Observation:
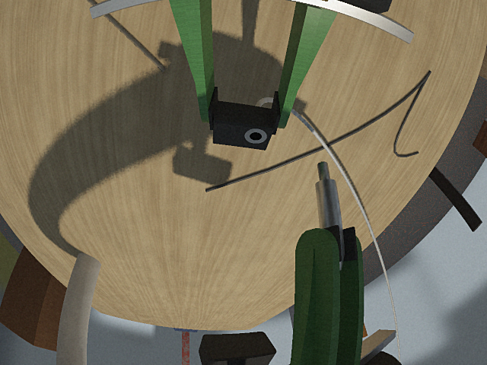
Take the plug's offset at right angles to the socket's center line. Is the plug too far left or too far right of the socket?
right
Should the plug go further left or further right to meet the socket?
left
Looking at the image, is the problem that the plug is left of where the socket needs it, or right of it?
It's right of it.
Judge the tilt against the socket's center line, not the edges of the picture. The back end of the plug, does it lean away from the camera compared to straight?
Yes
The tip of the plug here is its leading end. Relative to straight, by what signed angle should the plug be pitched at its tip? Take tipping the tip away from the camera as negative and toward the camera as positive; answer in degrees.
-4°
